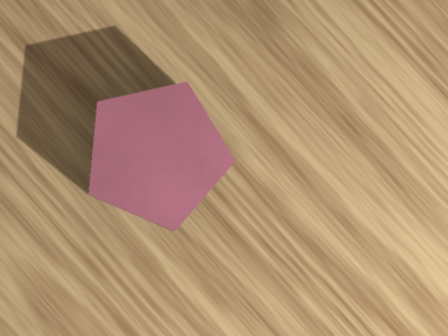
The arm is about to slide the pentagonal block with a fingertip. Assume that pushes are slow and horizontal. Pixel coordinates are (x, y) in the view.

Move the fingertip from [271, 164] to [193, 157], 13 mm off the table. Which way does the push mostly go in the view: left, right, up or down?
left

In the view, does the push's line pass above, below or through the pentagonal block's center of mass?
Through it

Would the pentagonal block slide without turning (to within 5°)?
Yes.
